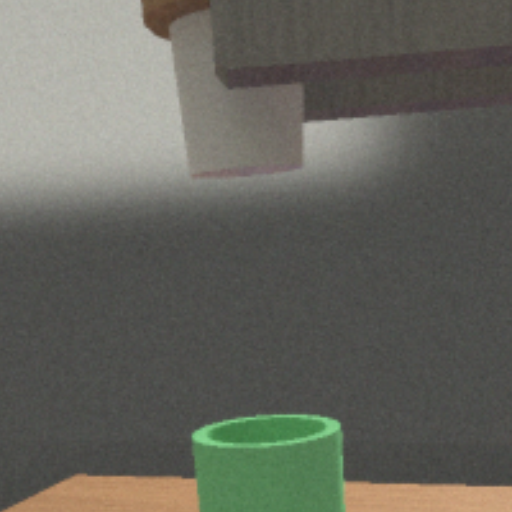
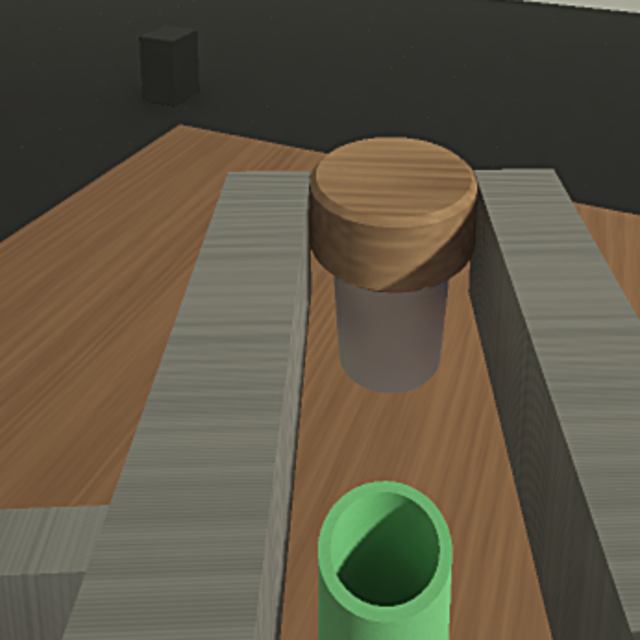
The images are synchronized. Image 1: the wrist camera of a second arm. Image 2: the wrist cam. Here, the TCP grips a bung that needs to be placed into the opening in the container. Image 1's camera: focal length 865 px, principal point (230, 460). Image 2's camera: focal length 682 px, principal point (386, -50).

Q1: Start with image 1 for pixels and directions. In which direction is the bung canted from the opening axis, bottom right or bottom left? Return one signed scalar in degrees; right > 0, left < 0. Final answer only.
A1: 0
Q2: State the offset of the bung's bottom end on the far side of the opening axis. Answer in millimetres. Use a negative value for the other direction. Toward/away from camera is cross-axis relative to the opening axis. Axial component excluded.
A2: 0
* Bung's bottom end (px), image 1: (246, 171)
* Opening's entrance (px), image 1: (266, 429)
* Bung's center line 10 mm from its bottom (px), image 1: (241, 101)
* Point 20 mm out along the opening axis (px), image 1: (256, 305)
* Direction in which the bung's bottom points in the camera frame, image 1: [0.08, 0.97, 0.24]
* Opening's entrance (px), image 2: (385, 544)
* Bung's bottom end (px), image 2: (389, 351)
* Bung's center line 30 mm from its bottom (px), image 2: (393, 188)
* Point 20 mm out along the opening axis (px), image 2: (387, 451)
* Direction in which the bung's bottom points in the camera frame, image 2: [-0.02, 0.98, 0.19]
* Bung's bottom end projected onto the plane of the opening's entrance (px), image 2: (385, 544)
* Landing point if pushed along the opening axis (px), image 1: (265, 429)
